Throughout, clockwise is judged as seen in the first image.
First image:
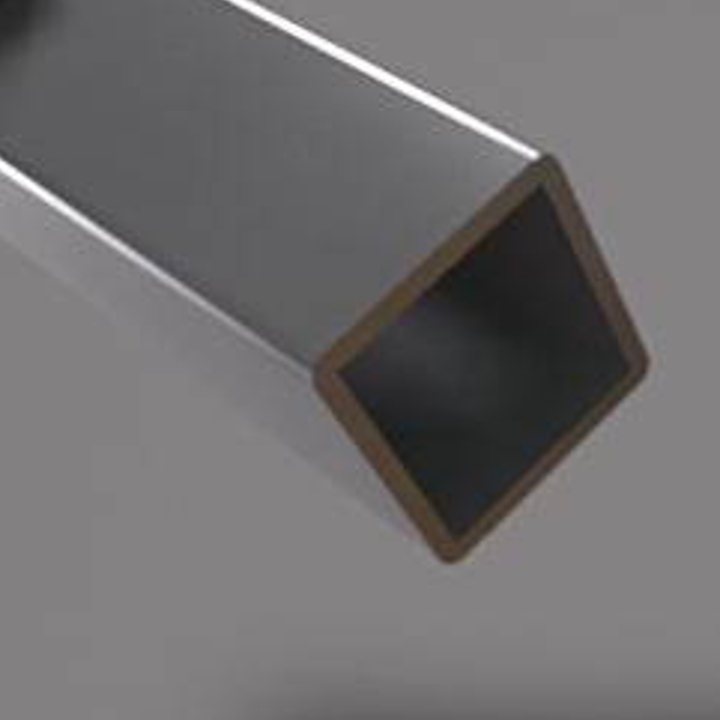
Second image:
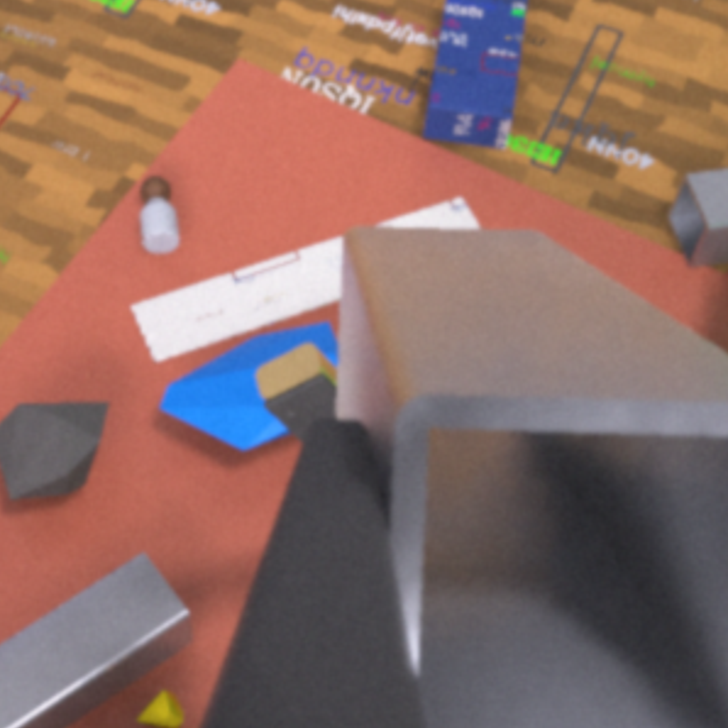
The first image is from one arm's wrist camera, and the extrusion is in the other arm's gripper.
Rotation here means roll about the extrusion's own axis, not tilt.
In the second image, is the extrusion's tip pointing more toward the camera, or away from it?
away
